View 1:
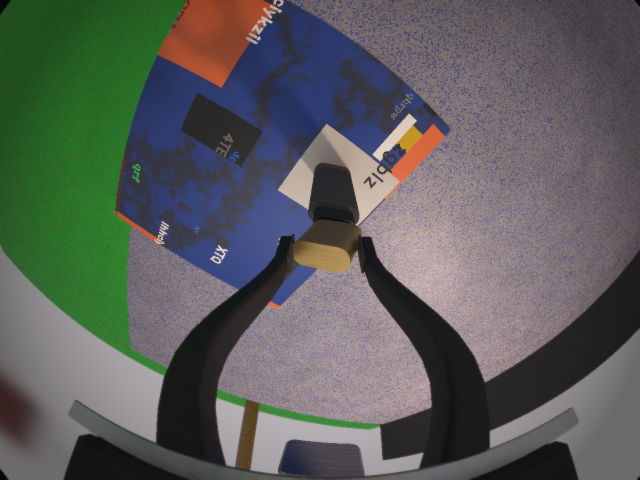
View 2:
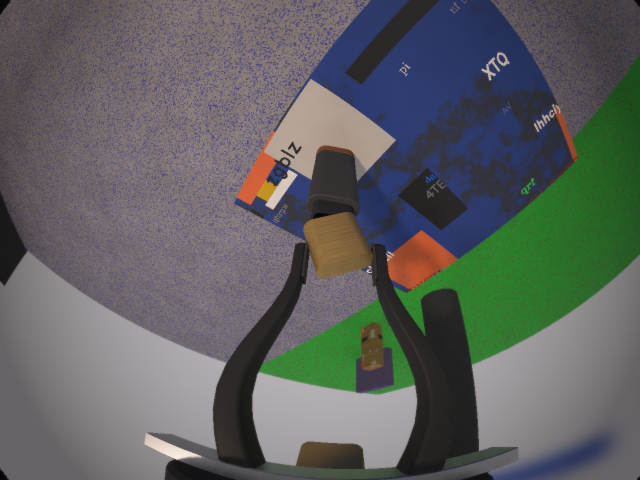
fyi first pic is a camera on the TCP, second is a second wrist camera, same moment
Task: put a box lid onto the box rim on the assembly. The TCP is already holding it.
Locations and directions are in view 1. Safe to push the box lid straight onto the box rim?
No. Swing the box lid's back end 18° right and 9° to the far side, pivoting on its leading end. Turn it 12° clockwise, as seen from its back end. Move the box lid 1.4 mm left and 1.6 mm to the near side. Then push it straight on.
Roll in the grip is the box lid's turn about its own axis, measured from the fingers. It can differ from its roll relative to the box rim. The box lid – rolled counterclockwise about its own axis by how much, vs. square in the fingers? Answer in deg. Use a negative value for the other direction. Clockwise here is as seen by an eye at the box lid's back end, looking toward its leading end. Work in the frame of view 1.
-1
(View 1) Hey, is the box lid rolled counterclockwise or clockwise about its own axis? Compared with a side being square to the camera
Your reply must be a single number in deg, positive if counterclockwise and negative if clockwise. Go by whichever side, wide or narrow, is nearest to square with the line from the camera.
29
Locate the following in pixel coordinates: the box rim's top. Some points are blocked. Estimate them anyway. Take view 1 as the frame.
(334, 225)
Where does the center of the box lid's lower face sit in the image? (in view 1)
(337, 232)
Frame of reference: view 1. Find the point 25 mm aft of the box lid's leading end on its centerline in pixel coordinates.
(321, 254)
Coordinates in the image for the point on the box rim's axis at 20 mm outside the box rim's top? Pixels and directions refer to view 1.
(335, 247)
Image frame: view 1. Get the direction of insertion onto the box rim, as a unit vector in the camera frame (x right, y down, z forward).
[0.02, -0.58, 0.81]
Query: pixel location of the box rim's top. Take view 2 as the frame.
(332, 220)
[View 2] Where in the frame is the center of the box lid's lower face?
(329, 223)
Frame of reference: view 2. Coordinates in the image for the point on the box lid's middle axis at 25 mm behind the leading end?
(344, 262)
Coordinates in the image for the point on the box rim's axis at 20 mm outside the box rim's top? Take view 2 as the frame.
(331, 246)
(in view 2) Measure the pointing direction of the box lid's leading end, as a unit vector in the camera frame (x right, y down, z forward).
[-0.26, -0.76, 0.60]
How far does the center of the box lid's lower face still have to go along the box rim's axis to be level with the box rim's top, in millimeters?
4.6 mm
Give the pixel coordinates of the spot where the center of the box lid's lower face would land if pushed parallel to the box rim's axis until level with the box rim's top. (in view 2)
(329, 218)
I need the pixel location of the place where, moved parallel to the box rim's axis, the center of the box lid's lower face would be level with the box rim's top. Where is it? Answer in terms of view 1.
(336, 227)
